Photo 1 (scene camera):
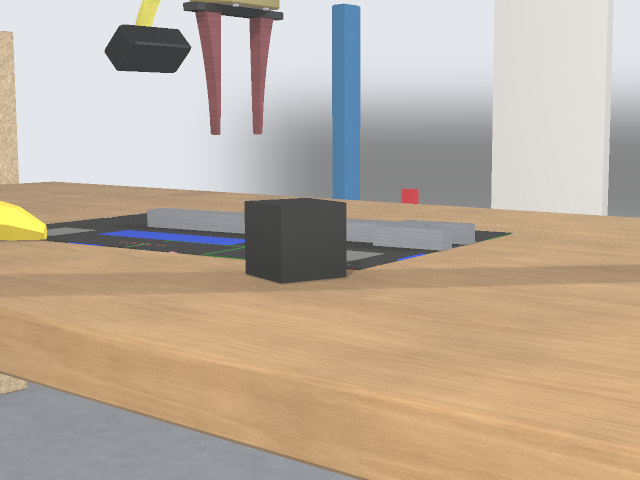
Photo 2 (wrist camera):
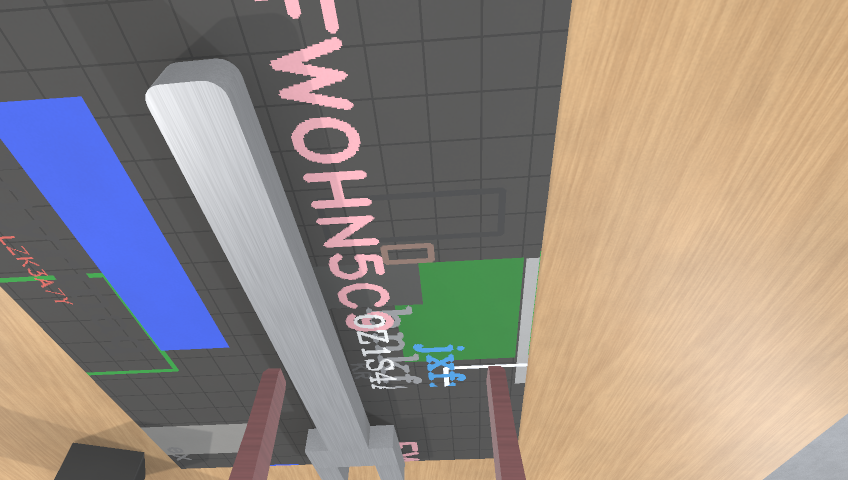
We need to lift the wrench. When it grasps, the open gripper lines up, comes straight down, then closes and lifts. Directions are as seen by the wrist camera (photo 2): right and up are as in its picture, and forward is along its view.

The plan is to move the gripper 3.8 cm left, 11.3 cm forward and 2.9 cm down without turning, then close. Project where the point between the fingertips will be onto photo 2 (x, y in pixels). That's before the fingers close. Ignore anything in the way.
[318, 371]

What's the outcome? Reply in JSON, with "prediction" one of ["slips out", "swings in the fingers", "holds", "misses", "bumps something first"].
{"prediction": "holds"}

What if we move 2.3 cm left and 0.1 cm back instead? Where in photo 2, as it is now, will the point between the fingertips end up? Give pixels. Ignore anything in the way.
[280, 375]

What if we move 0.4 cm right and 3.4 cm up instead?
[403, 219]

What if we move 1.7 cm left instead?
[307, 374]

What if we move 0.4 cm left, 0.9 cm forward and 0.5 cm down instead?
[371, 385]

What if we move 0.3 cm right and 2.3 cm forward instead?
[404, 351]

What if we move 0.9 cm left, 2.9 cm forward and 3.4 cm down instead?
[359, 470]
